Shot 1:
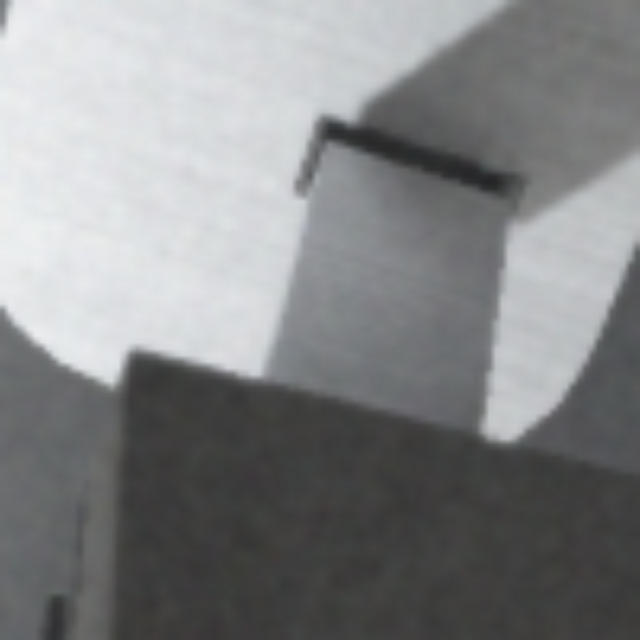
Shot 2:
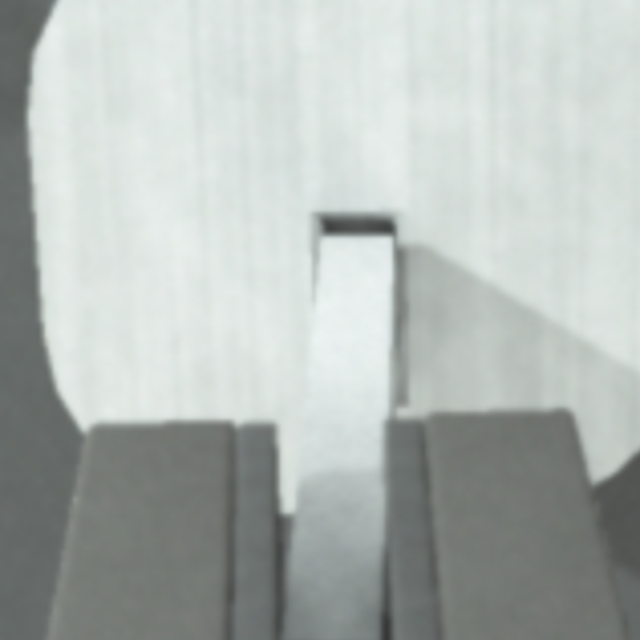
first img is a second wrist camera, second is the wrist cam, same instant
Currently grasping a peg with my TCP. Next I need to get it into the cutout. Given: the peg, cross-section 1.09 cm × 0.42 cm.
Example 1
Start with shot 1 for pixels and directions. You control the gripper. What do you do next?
It's lined up and straight, so push it straight in.
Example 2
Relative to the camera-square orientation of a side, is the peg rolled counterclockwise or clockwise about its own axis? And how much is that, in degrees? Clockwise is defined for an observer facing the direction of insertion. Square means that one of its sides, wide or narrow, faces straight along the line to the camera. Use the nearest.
clockwise, 8°
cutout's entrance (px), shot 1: (409, 186)
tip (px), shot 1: (408, 201)
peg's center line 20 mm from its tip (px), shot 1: (372, 384)
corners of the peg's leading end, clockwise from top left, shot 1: (326, 140), (512, 200), (488, 262), (304, 202)
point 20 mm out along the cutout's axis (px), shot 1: (374, 364)
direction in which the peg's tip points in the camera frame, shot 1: [0.14, -0.50, 0.86]
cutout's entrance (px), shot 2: (360, 310)
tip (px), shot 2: (359, 324)
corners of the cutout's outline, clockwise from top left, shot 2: (320, 222), (395, 220), (399, 397), (326, 398)
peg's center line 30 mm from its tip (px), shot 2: (346, 552)
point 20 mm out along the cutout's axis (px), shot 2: (352, 449)
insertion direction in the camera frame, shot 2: [0.06, -0.38, 0.92]
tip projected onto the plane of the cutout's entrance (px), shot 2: (360, 312)
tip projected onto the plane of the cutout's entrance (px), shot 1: (411, 186)
